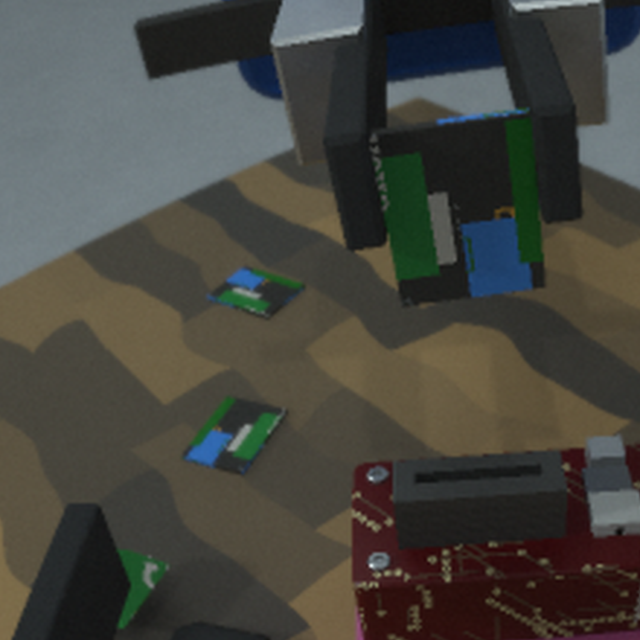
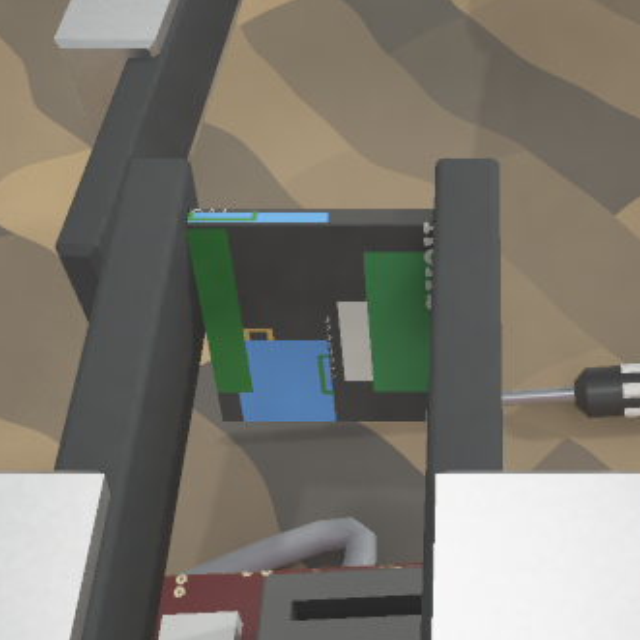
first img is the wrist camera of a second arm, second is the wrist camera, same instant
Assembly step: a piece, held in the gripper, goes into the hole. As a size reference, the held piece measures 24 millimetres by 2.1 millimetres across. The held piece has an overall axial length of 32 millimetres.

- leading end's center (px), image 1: (473, 294)
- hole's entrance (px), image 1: (478, 474)
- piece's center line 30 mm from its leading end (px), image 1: (450, 132)
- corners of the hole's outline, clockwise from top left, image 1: (414, 473), (541, 464), (543, 474), (414, 483)
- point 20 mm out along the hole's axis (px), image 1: (476, 394)
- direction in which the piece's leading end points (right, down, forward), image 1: [0.08, 0.69, 0.71]
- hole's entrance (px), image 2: (385, 606)
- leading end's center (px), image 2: (332, 414)
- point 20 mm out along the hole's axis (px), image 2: (362, 521)
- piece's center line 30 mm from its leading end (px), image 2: (312, 229)
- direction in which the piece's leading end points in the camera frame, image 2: [0.00, 0.73, 0.68]
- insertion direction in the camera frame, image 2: [0.10, 0.72, 0.68]
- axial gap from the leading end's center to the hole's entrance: 41.8 mm
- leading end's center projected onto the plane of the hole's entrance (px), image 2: (384, 606)
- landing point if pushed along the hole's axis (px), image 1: (478, 474)

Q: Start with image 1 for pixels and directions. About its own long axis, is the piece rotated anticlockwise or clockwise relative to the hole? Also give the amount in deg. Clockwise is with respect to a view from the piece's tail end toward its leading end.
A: 0 degrees

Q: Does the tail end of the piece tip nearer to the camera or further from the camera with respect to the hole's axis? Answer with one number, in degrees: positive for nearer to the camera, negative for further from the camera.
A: +1
